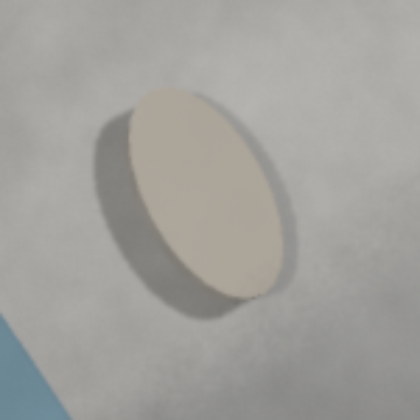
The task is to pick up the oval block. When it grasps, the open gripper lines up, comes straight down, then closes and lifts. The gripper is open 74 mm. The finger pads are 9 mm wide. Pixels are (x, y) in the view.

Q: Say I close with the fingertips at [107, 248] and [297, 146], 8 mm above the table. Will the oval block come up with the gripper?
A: Yes.
